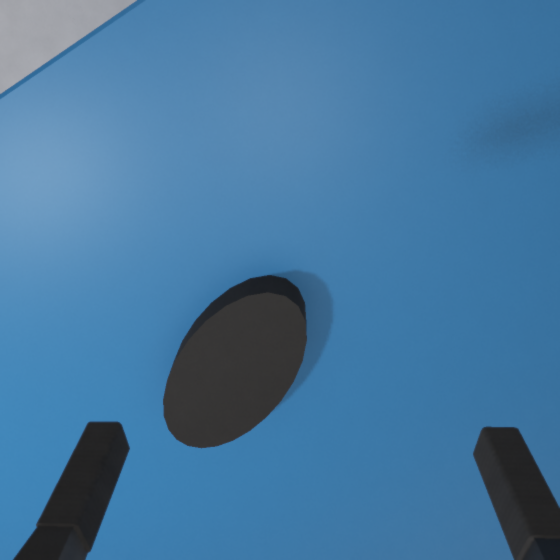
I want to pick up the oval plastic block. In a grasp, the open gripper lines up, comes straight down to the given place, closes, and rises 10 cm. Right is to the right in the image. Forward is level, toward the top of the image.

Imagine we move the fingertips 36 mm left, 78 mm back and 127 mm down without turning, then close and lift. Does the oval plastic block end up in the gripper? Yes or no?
Yes

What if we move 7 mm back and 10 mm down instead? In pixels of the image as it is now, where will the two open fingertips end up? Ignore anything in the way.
(143, 421) and (459, 425)

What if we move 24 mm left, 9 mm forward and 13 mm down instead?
(52, 374) and (379, 377)

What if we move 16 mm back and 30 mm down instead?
(164, 393) and (433, 396)

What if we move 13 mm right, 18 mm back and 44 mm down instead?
(208, 367) and (457, 369)

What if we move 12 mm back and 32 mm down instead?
(164, 380) and (434, 382)

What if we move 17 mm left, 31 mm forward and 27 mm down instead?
(81, 284) and (408, 284)

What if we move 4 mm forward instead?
(123, 426) and (479, 431)
